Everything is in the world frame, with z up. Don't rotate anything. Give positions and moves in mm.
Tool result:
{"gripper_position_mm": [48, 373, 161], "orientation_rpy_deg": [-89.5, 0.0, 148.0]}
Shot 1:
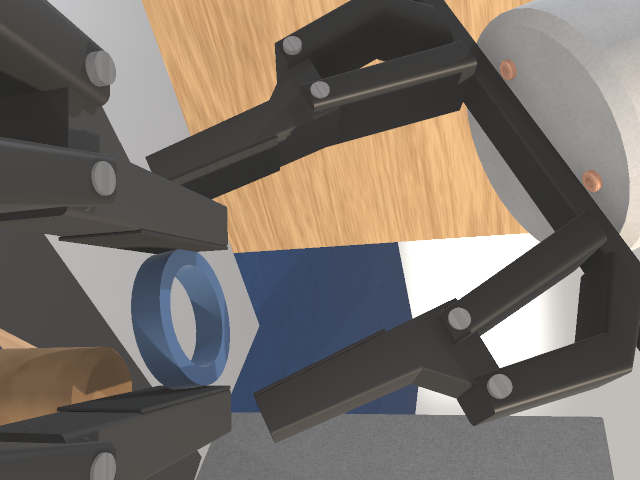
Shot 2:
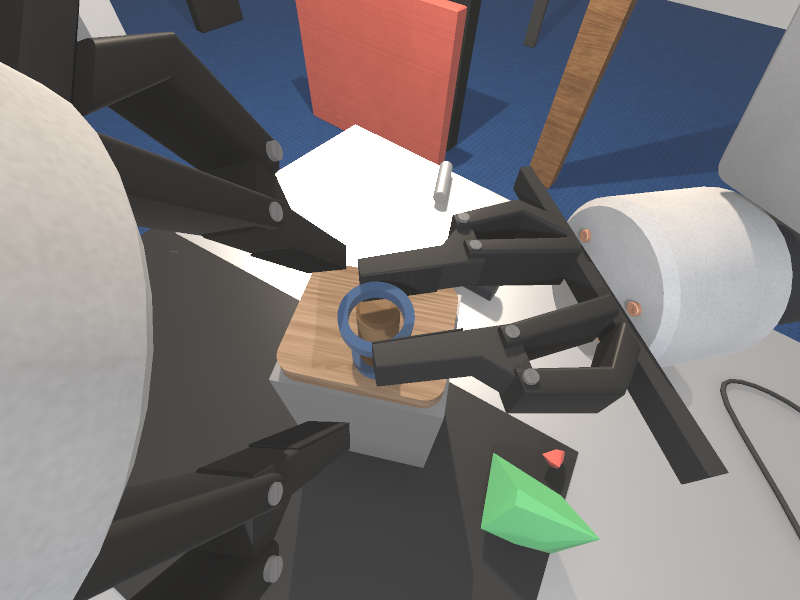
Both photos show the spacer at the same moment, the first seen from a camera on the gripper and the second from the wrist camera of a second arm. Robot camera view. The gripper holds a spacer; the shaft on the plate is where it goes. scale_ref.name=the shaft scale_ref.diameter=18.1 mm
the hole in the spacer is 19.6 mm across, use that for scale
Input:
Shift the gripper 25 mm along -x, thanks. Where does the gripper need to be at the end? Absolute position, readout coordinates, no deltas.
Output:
[23, 373, 161]
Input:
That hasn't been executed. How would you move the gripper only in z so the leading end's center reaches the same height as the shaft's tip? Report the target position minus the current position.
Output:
[0, 0, -12]
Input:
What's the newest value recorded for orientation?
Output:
[-89.5, 0.0, 148.0]
